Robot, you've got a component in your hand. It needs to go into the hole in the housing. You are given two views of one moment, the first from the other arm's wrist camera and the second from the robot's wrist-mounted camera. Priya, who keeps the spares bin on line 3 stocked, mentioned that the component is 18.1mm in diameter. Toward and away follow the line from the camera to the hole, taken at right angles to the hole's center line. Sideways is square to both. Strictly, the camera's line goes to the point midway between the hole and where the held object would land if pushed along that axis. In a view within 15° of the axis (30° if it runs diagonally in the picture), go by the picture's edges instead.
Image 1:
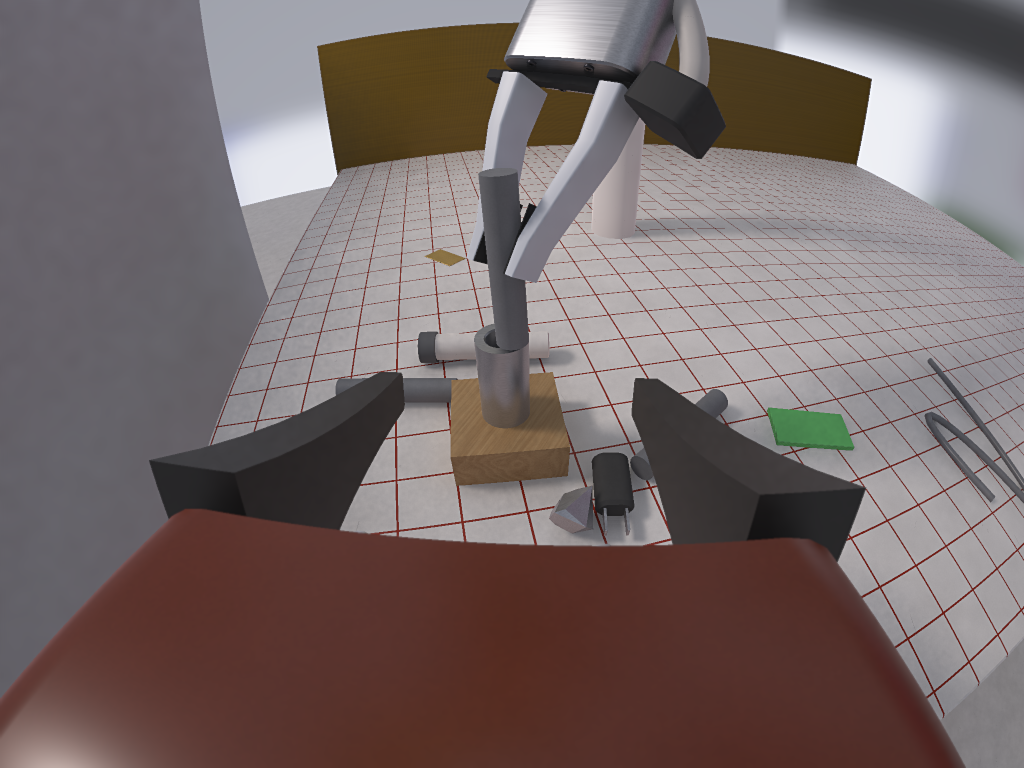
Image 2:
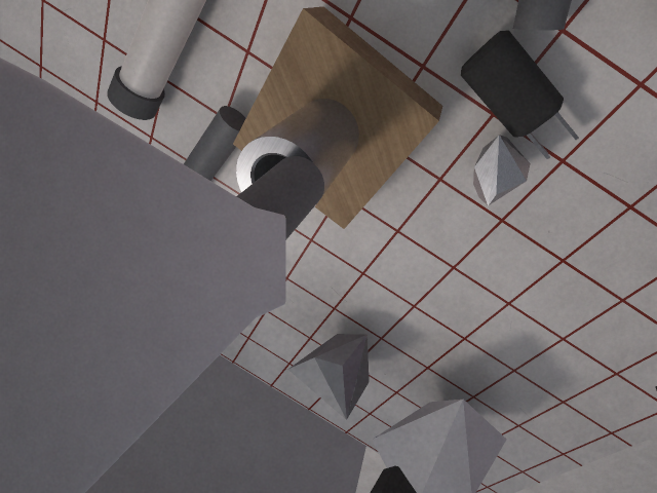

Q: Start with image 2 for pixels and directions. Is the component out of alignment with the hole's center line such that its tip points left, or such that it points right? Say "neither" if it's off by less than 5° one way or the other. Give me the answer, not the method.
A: neither
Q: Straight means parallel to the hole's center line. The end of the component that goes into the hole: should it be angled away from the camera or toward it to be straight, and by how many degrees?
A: Away from the camera, 2.3°
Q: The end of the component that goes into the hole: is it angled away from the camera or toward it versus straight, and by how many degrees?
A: Toward the camera, 2.3°
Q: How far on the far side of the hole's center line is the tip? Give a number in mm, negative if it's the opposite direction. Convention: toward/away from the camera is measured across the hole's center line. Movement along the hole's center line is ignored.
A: -6.8
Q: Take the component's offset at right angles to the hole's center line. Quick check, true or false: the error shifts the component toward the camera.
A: True
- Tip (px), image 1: [512, 341]
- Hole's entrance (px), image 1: [501, 337]
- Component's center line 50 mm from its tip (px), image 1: [505, 257]
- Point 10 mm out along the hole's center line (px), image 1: [500, 322]
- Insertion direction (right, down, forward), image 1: [0.03, 0.76, 0.65]
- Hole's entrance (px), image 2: [277, 181]
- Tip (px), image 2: [299, 182]
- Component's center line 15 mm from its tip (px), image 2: [279, 201]
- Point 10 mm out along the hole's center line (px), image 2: [265, 193]
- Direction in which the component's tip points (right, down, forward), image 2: [0.34, -0.51, 0.79]
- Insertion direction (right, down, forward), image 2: [0.29, -0.52, 0.81]
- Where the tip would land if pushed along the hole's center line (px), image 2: [300, 180]
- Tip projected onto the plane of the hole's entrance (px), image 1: [512, 343]
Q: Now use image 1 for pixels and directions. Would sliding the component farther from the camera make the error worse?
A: No
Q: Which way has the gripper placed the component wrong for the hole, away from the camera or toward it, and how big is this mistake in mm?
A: Toward the camera, 6.1 mm.
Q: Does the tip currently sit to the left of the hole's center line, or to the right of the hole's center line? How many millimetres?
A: Right, 6.2 mm
